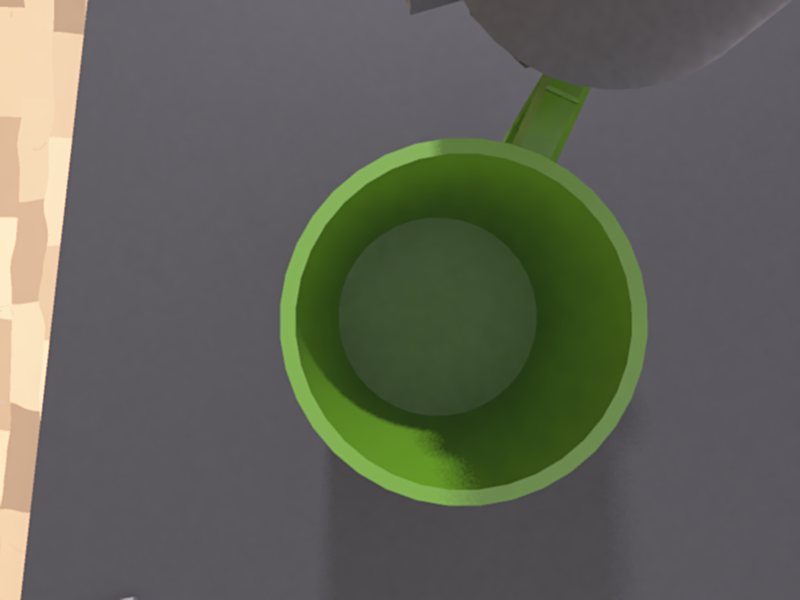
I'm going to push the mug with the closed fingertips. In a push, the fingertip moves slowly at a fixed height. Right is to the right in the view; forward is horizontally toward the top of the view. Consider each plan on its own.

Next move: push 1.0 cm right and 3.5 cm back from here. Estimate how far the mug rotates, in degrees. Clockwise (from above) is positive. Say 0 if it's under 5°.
20

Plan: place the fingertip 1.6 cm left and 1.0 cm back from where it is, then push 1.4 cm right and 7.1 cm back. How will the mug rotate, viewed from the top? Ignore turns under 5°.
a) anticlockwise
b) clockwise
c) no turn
b
